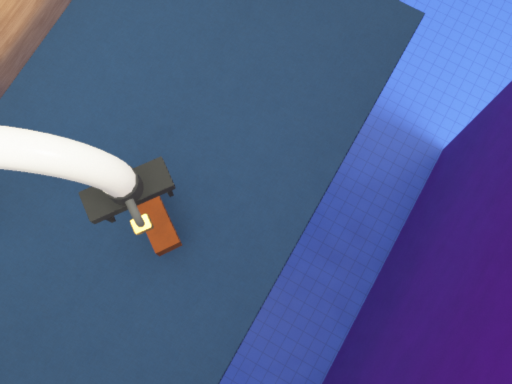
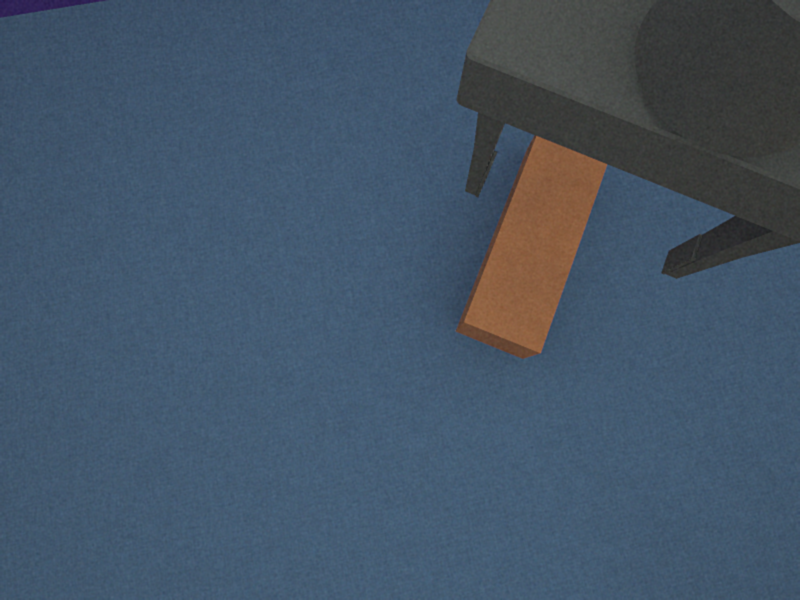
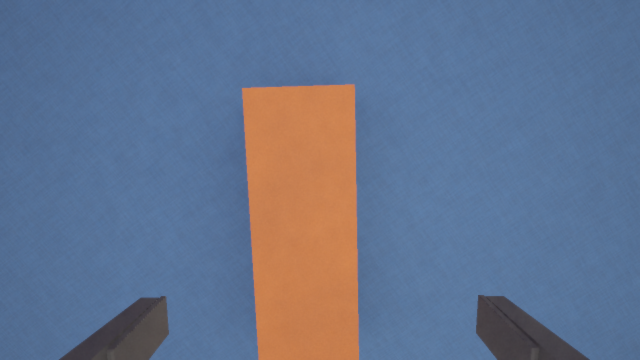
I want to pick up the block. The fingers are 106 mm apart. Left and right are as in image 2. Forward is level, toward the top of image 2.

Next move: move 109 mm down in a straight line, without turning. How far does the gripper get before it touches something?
About 84 mm
